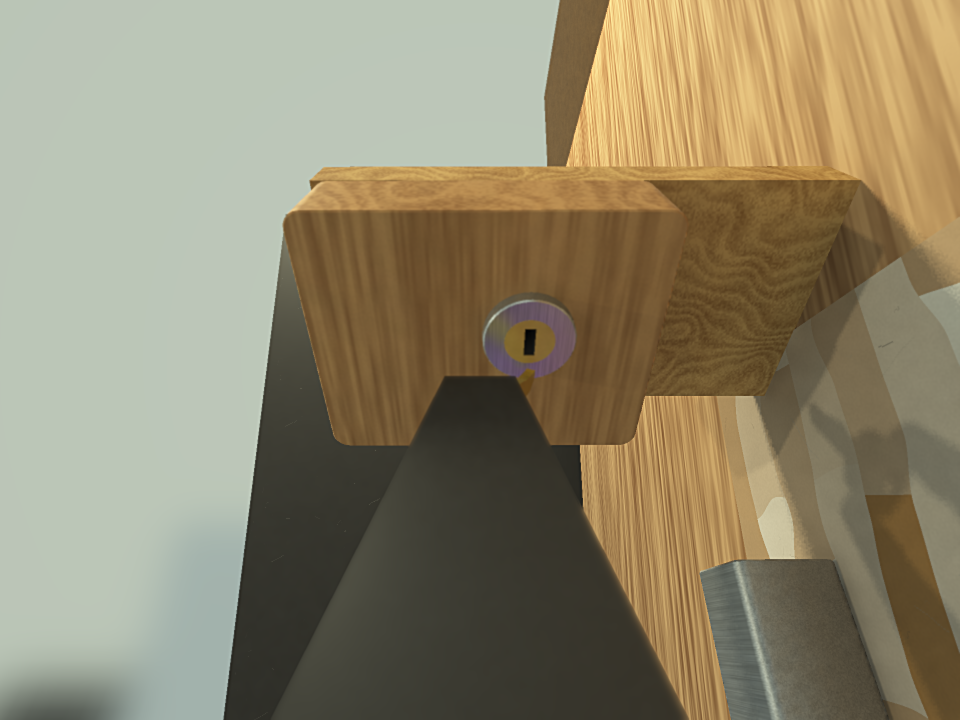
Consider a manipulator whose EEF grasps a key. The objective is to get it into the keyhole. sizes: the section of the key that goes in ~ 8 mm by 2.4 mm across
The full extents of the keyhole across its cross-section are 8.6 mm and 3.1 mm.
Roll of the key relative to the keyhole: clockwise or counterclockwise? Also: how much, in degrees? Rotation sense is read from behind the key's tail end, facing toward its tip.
0°
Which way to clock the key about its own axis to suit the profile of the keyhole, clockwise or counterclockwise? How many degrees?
0°
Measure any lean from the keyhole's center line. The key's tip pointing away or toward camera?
away
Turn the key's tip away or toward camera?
toward
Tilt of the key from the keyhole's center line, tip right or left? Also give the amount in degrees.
24° right
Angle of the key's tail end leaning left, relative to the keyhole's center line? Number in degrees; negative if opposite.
24
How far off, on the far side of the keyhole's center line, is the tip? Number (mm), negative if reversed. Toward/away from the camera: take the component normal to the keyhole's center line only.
8
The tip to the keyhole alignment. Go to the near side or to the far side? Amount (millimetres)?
8 mm to the near side
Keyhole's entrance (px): (529,342)
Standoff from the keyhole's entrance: 3 mm
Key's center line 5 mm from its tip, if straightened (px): (532,384)
